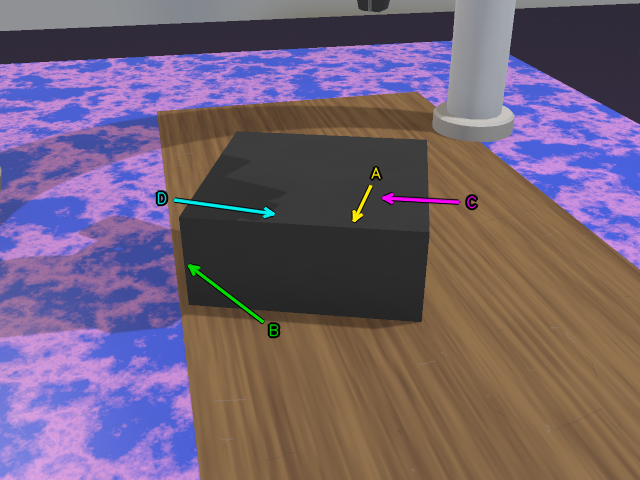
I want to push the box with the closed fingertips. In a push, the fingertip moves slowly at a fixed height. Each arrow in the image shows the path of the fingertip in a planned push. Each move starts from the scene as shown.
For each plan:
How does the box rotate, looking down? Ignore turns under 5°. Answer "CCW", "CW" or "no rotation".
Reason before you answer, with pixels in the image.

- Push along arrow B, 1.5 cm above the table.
Center of mass: (318, 215)
Path: (262, 321) to (189, 266)
Looking along the push, its line passes 9.7 cm left of the center of mass.
Pushing on the left turns it clockwise.
Answer: CW

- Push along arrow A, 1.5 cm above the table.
Center of mass: (318, 215)
Path: (370, 186) to (354, 220)
Looking along the push, its line passes 2.1 cm left of the center of mass.
Pushing on the left turns it clockwise.
Answer: CW
